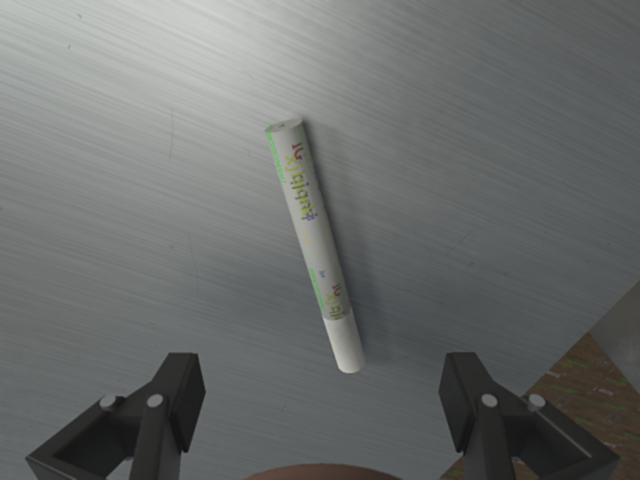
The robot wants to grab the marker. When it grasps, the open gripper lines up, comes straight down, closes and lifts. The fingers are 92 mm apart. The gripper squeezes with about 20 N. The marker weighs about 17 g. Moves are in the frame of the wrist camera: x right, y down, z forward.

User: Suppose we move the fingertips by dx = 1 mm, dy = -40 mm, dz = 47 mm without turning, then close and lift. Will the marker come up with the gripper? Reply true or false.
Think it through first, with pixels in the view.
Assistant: Open fingertips: (232, 261) and (416, 261)
Their height above the table: 6 mm
Way in: clear.
The fingers overlap it by 10 mm from their tips.
Width at the pads: 20 mm
Once gripped, the pads press on it head-on.
Weight: about 17 g
Center of mass: (323, 264), 1 mm horizontally from the middle of where it's gripped
The pads can hold that.
Answer: true

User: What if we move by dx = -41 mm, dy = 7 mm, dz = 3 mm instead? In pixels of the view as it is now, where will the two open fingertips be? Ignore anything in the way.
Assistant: (98, 389) and (333, 389)

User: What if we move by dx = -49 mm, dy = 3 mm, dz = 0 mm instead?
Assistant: (75, 381) and (314, 381)
